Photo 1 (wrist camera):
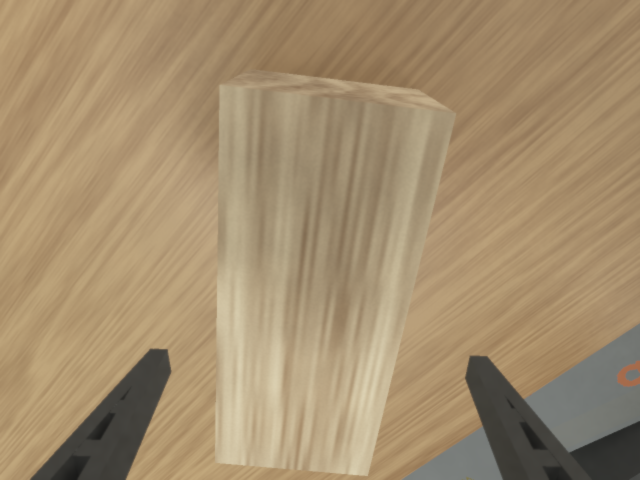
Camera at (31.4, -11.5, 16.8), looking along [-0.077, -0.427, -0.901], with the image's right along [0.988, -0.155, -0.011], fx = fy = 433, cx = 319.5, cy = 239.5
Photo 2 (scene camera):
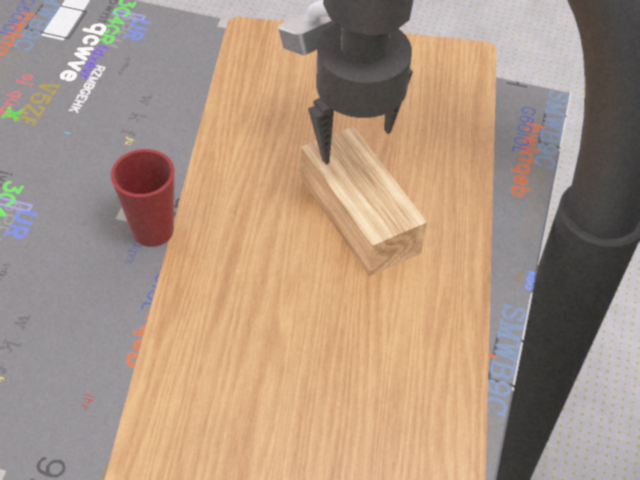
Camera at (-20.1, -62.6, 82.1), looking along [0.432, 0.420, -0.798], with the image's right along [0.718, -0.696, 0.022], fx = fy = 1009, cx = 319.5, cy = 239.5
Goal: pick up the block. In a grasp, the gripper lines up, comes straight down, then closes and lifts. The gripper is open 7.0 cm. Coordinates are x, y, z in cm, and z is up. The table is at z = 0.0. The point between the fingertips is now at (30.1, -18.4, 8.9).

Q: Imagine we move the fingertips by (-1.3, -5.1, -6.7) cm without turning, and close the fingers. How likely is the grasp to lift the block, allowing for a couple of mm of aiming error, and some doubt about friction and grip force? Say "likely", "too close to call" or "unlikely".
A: too close to call
